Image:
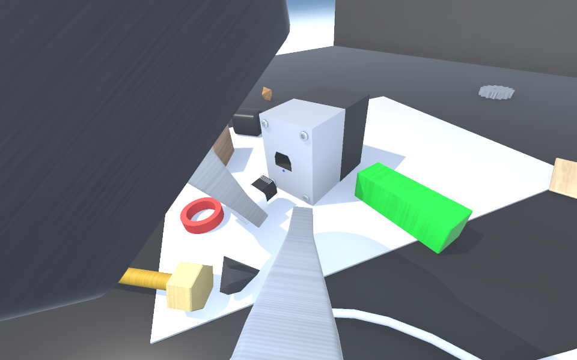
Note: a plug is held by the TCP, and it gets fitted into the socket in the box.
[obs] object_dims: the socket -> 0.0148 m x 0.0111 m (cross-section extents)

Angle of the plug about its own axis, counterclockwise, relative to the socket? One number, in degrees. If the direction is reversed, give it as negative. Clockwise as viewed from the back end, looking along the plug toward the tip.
-5
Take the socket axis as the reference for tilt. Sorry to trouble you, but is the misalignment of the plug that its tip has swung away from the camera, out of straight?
No
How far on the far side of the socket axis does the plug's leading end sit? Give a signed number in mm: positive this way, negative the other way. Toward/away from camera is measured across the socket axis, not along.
6.7
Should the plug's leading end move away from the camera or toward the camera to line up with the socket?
toward
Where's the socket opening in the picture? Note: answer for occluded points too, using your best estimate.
[282, 161]
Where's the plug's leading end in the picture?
[269, 183]
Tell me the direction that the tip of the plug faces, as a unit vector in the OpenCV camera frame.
[0.66, -0.57, 0.48]
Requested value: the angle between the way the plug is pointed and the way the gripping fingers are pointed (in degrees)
71°
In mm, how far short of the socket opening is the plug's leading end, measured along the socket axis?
15.5 mm
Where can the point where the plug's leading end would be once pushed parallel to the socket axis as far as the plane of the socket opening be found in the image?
[284, 172]
